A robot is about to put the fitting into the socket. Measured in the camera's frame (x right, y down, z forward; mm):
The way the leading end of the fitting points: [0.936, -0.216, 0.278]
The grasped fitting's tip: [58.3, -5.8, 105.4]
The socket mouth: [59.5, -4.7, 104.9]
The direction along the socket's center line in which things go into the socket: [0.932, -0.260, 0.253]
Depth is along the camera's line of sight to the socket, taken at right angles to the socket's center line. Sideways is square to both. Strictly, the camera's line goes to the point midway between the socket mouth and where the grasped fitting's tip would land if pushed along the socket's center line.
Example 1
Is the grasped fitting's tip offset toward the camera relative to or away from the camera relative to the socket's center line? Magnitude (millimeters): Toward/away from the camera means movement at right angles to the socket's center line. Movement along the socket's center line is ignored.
0 mm
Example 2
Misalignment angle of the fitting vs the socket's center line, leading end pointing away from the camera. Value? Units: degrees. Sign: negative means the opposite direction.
2
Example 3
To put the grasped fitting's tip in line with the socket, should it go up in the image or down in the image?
down
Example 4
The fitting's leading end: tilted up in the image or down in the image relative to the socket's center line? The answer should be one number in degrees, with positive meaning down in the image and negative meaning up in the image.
2
